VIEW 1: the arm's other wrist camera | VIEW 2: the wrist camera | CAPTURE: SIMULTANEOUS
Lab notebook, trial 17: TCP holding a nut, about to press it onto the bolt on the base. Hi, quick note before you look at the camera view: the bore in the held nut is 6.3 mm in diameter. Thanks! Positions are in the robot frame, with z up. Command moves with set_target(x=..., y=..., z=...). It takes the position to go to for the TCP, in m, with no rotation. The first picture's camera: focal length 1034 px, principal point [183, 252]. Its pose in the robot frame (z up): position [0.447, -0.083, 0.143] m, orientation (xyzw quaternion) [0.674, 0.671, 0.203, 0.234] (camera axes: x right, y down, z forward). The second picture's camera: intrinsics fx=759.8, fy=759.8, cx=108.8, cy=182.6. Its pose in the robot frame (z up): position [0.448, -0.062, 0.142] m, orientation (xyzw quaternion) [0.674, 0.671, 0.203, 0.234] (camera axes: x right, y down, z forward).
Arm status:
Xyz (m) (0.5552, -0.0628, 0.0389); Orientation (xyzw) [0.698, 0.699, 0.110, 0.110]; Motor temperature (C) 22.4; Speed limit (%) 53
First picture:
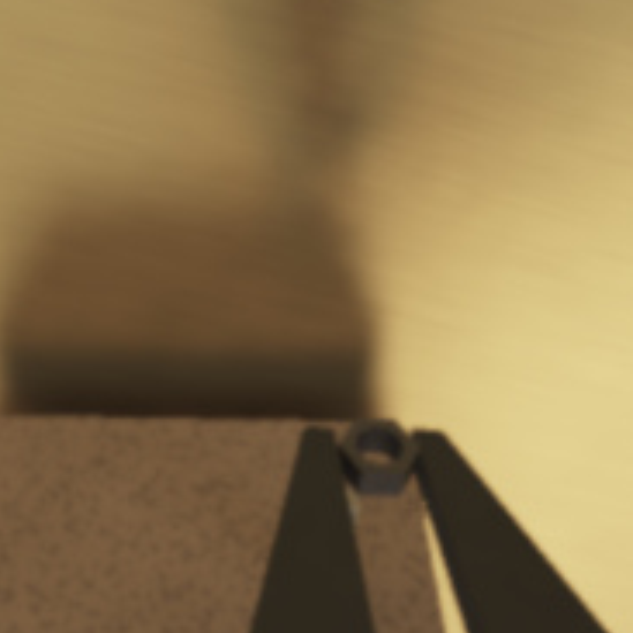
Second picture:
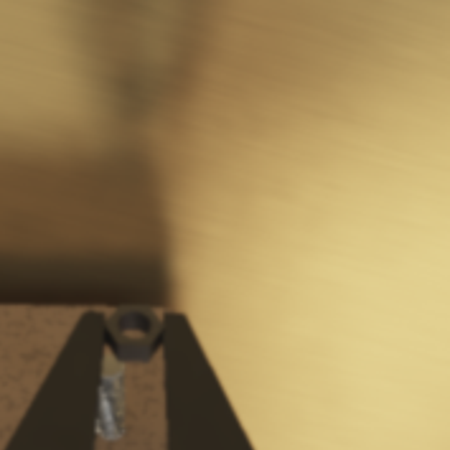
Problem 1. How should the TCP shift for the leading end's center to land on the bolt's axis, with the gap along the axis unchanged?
set_target(x=0.5552, y=-0.0674, z=0.0389)
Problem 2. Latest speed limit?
53%
